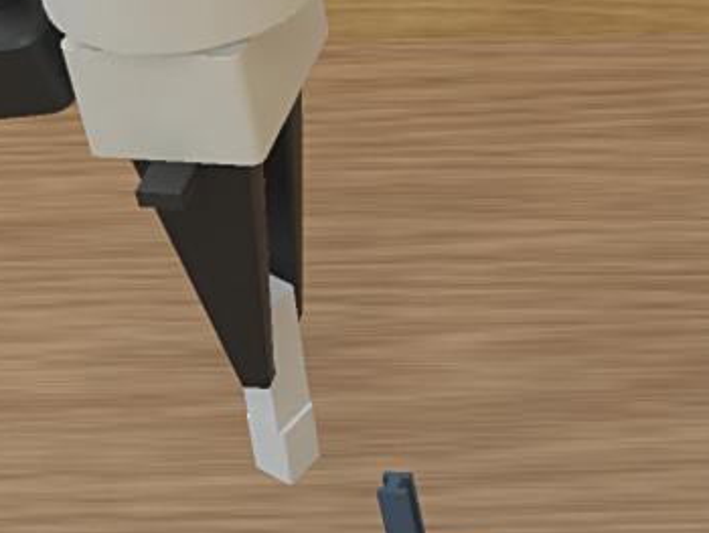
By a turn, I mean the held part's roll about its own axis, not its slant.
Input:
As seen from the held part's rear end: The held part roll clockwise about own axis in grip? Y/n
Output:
yes
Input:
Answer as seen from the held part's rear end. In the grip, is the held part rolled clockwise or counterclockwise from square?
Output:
clockwise
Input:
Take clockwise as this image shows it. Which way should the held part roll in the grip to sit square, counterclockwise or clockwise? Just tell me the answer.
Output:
counterclockwise
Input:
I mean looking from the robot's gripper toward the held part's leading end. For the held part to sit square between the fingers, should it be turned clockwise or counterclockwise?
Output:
counterclockwise
